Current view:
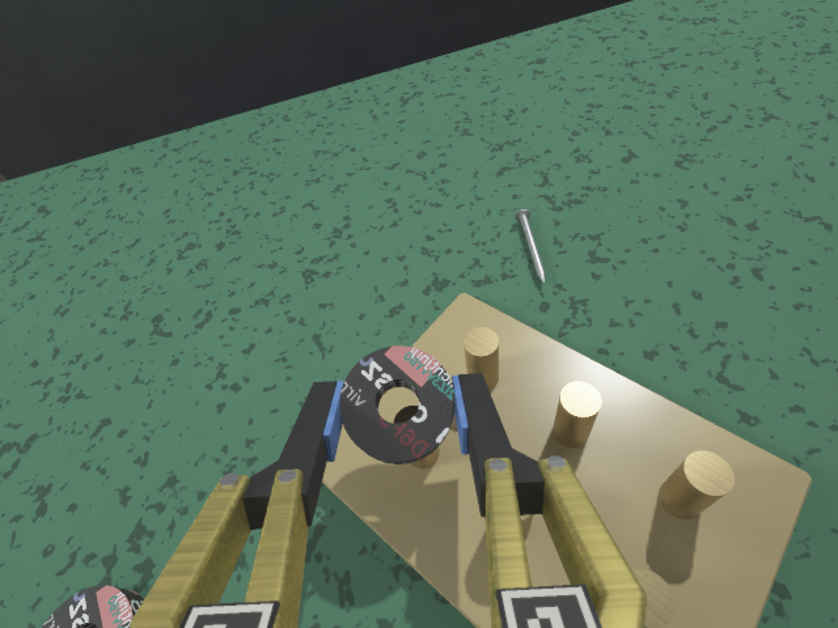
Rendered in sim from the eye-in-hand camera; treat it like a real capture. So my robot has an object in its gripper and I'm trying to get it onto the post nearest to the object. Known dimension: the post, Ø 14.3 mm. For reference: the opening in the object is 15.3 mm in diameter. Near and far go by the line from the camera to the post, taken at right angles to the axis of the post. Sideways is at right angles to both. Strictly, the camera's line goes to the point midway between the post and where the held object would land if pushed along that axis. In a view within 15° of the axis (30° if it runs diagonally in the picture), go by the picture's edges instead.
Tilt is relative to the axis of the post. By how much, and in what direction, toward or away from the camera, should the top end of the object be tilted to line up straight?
16° away from the camera
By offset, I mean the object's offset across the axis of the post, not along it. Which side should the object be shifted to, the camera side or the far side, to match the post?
The camera side, 4.4 mm.
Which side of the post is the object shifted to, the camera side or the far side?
The far side, 4.4 mm.
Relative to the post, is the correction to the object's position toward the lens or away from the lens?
Toward the lens
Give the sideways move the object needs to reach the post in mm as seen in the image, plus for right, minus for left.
+2.3 mm
